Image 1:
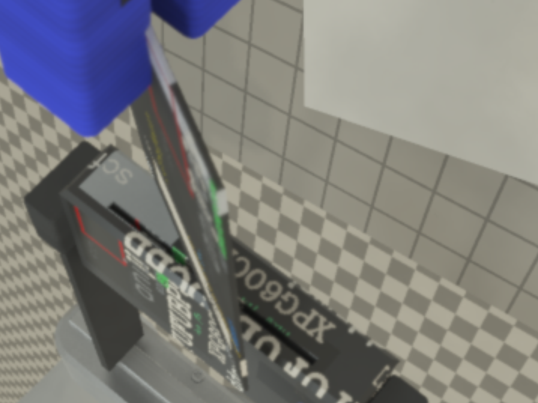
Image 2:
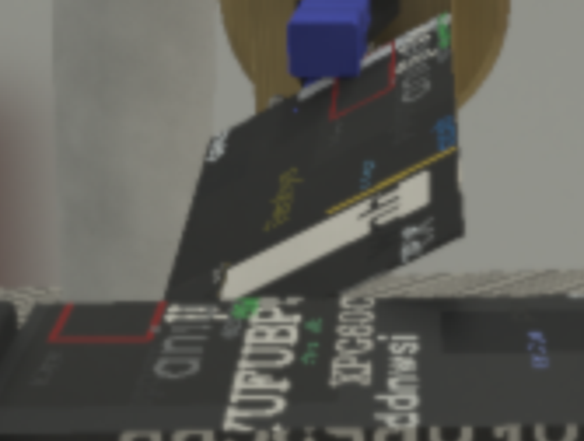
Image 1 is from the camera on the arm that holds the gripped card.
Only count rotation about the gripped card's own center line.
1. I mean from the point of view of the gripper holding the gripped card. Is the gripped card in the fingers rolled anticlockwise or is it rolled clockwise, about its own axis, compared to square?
clockwise
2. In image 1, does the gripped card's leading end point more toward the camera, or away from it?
away
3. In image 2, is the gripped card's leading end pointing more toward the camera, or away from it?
toward
